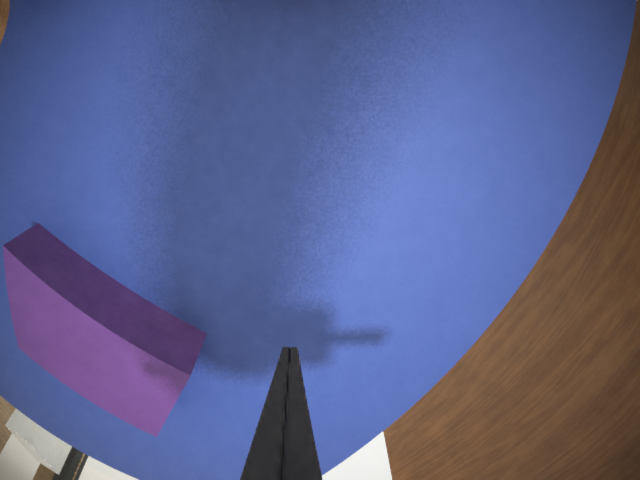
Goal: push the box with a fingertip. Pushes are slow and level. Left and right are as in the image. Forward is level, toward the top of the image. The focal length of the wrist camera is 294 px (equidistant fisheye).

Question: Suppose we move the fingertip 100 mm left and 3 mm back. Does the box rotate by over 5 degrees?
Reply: No

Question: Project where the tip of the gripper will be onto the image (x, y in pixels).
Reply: (118, 343)

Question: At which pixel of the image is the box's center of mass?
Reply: (91, 345)

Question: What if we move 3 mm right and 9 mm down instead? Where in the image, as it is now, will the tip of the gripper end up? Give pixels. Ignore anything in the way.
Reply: (297, 340)

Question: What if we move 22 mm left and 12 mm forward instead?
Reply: (242, 335)

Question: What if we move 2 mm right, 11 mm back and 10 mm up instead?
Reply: (295, 383)

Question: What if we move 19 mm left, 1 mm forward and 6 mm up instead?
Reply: (249, 360)
